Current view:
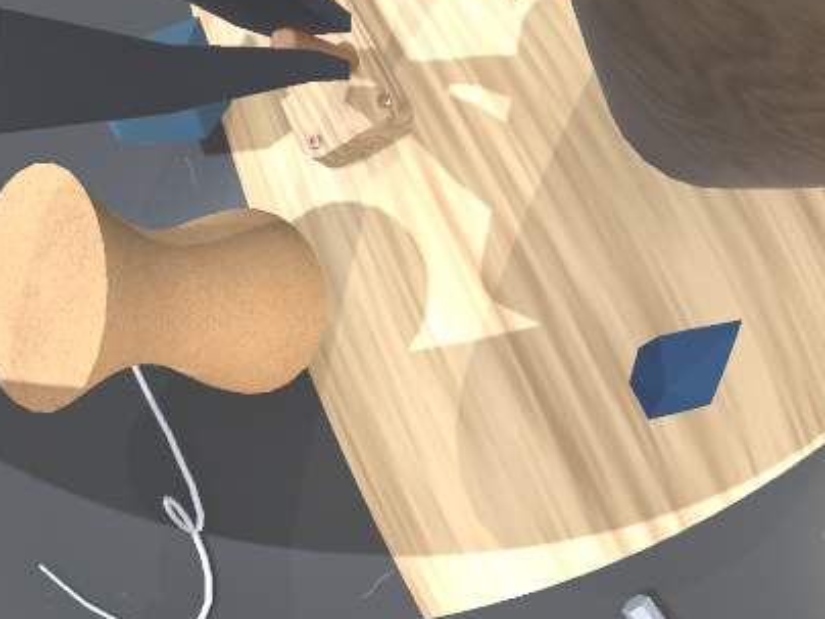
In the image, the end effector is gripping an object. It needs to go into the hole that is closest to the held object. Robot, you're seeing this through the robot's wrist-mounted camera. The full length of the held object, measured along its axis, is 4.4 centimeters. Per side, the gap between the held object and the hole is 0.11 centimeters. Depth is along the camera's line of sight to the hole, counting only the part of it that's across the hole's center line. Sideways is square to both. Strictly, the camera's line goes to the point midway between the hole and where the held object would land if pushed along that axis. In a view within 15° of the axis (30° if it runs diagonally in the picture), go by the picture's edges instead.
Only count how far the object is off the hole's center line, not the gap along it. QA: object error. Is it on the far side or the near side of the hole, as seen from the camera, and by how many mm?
Near side, 4.6 mm
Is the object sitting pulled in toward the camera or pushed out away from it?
Pulled in toward the camera, 4.6 mm.
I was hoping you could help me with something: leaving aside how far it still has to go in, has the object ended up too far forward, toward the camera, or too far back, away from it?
forward
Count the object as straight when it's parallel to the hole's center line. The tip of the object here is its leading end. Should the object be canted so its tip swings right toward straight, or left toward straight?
Left
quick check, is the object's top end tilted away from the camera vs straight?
no
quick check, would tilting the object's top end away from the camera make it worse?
no
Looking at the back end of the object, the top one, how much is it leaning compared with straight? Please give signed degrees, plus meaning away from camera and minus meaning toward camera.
-12°
